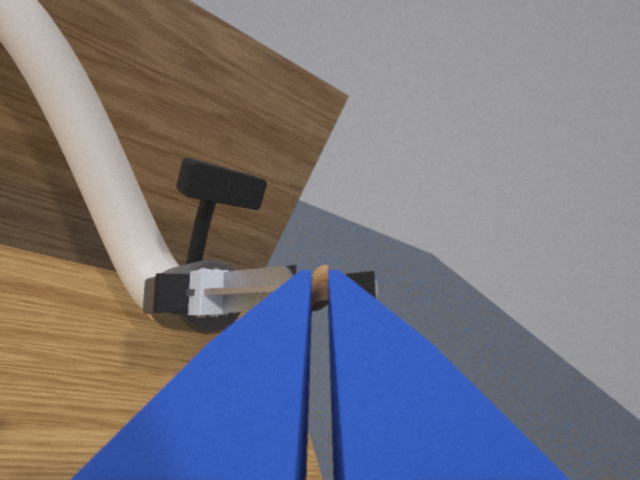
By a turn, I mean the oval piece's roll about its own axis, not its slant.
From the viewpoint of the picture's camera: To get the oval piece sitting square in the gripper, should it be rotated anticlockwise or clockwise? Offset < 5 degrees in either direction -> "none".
clockwise

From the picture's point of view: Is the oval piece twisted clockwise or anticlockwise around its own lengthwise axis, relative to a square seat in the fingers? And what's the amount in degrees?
anticlockwise, 32 degrees

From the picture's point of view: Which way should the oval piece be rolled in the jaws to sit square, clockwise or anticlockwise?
clockwise
